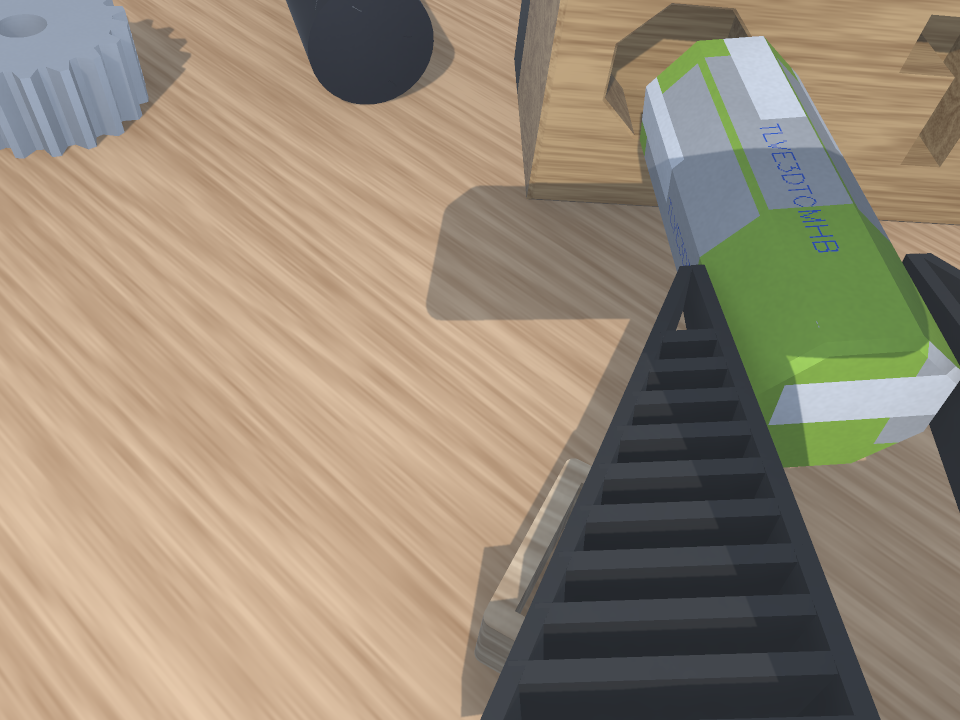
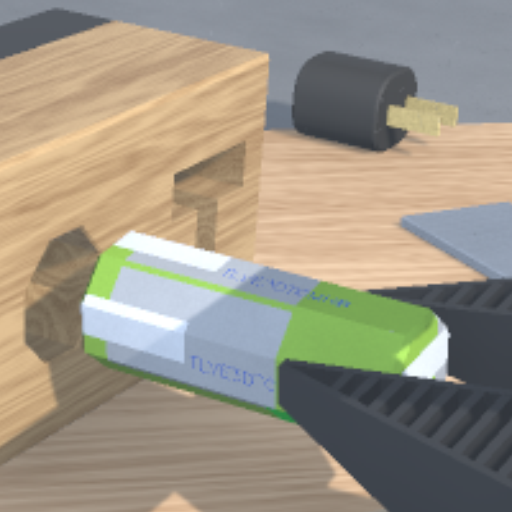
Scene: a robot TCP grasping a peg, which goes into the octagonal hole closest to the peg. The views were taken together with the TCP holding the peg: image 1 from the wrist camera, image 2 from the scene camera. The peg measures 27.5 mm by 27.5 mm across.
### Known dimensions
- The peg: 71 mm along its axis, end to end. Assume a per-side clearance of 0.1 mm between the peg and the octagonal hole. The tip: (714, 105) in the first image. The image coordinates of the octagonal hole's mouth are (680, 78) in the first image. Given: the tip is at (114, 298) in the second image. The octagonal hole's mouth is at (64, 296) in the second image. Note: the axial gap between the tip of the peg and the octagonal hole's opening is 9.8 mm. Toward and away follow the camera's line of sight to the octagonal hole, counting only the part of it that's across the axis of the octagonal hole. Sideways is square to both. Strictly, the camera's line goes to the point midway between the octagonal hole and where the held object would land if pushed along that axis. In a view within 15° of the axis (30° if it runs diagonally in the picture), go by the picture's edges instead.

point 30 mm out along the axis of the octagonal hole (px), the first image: (712, 172)
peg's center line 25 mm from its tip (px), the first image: (748, 188)
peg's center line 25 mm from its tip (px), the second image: (216, 327)
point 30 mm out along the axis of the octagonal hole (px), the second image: (183, 331)
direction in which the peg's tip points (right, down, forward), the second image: [-0.85, -0.27, 0.46]
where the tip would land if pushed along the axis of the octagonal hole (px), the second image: (76, 287)
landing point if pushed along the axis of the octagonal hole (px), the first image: (704, 77)
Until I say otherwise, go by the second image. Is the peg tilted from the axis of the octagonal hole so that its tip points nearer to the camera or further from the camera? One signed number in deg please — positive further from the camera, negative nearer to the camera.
-1
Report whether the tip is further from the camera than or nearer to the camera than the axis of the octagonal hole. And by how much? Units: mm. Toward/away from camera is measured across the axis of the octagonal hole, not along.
3.8 mm further
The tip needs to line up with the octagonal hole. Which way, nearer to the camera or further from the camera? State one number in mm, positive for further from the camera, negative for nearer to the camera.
-3.8
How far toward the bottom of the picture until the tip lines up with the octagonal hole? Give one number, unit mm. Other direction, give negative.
2.6
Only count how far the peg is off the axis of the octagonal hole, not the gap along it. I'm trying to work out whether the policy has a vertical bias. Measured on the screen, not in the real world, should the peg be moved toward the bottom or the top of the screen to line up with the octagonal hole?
Bottom
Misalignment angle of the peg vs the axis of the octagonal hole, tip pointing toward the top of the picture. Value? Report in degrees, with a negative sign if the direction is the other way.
-1
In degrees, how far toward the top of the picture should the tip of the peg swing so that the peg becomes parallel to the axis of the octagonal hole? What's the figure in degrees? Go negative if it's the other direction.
1
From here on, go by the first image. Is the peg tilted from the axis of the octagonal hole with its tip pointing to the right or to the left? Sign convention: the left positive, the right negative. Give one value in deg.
1
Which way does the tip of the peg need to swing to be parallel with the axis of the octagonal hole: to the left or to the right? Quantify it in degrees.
1° right
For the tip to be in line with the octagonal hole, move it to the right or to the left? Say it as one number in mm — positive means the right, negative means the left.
-4.1
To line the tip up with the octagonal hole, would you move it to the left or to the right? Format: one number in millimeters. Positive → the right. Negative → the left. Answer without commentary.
-4.1
